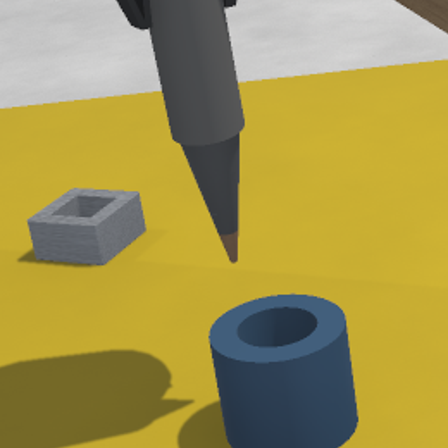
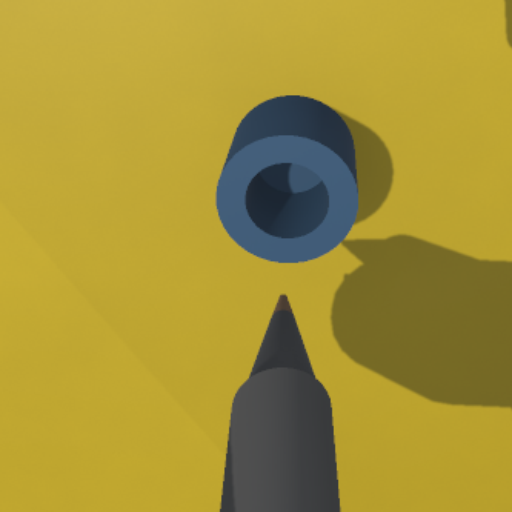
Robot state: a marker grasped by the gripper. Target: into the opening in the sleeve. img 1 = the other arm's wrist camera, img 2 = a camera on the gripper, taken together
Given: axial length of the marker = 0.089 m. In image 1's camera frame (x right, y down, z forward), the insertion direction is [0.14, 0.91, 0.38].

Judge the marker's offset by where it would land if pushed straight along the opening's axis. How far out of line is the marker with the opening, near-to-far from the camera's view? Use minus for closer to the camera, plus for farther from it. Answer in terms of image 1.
+17.0 mm
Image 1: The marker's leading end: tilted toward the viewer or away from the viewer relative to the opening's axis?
away
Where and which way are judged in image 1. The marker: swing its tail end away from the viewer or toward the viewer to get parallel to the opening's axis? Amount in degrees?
away, 5°
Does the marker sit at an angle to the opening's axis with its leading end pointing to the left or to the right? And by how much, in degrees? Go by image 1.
right, 1°
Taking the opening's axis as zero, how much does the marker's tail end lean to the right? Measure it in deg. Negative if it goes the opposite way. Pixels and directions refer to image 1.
-1
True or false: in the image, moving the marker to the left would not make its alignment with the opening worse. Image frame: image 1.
False
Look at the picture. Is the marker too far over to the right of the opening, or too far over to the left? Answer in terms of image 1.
left
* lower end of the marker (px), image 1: (234, 261)
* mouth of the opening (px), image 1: (277, 326)
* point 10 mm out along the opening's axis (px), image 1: (271, 290)
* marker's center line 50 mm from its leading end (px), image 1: (198, 78)
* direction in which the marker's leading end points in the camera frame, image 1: [0.16, 0.88, 0.45]
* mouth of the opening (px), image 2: (287, 201)
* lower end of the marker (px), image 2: (283, 297)
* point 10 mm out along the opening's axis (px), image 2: (284, 222)
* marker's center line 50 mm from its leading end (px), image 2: (280, 467)
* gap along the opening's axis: 11.2 mm
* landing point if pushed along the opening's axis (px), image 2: (286, 270)
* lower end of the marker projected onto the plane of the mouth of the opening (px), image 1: (240, 300)
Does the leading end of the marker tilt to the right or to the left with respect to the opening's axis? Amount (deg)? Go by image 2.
left, 3°
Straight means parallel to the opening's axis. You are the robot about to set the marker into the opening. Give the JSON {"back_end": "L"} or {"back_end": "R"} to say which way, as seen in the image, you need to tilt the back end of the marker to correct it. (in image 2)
{"back_end": "L"}
